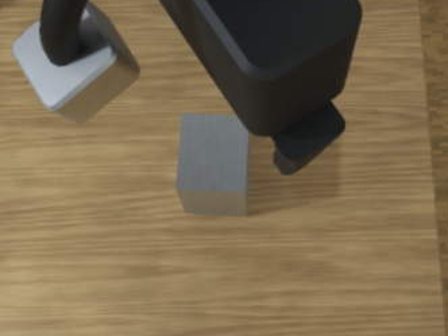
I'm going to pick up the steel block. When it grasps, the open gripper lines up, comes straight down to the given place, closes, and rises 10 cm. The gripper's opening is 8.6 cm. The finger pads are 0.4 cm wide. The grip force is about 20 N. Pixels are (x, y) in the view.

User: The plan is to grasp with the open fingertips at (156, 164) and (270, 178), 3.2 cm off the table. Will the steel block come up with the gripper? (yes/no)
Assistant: yes
